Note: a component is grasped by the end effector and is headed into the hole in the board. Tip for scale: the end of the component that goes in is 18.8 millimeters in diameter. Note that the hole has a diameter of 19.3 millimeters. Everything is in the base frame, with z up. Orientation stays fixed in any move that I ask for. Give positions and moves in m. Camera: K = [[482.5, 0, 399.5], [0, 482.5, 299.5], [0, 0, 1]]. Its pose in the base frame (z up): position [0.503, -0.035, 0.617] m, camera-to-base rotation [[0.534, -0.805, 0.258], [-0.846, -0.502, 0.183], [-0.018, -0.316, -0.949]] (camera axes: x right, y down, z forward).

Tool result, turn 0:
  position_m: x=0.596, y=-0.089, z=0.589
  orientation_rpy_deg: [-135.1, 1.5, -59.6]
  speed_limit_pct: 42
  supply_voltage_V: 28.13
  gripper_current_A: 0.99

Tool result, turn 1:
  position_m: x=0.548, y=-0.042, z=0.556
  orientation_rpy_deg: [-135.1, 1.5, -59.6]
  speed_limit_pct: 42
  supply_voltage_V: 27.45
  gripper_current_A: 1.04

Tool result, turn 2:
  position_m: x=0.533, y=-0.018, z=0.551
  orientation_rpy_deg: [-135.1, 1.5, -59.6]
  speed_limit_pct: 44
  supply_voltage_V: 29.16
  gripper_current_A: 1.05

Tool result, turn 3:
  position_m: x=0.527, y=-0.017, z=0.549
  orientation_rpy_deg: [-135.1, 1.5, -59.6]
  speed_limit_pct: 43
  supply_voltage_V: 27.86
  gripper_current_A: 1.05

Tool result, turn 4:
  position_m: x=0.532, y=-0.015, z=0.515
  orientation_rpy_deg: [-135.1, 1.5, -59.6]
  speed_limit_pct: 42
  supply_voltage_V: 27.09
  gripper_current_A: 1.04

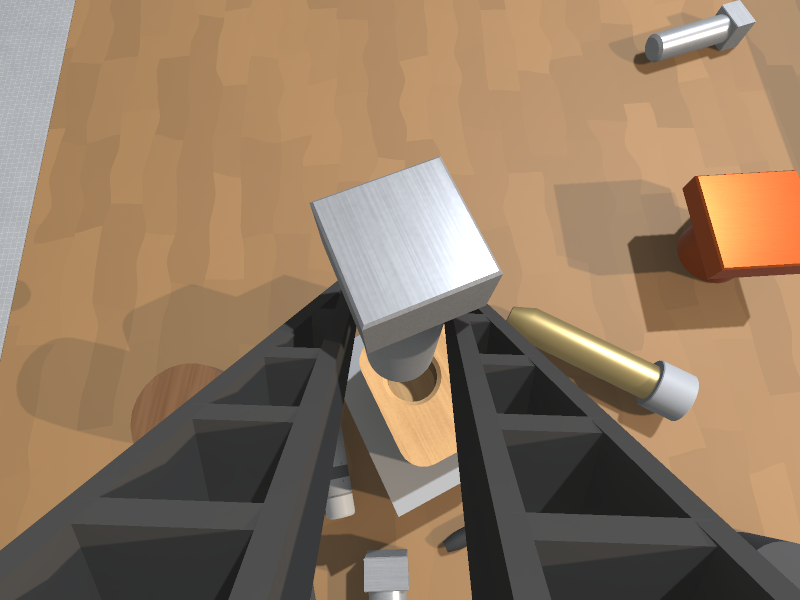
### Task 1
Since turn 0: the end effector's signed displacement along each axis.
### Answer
x=-0.064, y=0.074, z=-0.074

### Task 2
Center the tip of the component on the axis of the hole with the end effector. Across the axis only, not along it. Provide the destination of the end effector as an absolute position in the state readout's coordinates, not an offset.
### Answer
x=0.535, y=-0.017, z=0.515

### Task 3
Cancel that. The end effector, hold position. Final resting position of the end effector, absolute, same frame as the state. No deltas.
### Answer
x=0.532, y=-0.015, z=0.515
